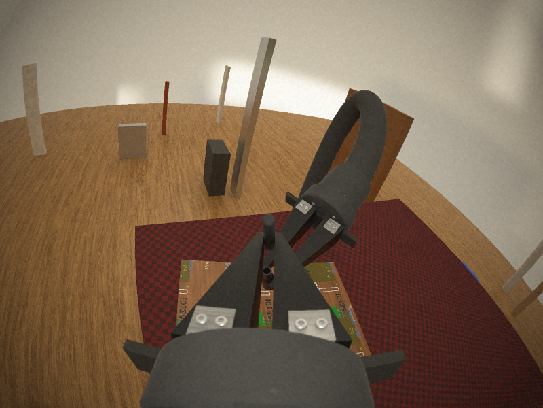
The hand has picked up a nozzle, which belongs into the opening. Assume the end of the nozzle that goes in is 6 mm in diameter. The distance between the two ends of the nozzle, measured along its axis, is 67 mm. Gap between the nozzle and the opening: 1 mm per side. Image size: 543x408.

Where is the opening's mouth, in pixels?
(266, 270)

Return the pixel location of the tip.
(270, 252)

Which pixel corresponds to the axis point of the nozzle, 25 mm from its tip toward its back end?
(269, 242)

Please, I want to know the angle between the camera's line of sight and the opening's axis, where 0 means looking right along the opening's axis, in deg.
18.8

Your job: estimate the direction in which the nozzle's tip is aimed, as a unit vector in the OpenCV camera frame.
[0.01, 0.52, 0.86]

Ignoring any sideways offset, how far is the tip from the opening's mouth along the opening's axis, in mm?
Can't tell exactly from this far: about 42 to 70 mm. A closer look would help.

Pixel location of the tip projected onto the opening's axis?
(265, 254)

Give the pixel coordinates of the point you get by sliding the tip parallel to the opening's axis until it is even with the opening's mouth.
(270, 269)

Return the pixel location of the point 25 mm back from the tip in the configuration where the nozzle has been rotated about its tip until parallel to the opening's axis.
(269, 240)

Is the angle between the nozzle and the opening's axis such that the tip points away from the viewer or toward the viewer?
Away

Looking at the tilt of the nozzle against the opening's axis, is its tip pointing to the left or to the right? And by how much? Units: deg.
0.1° right
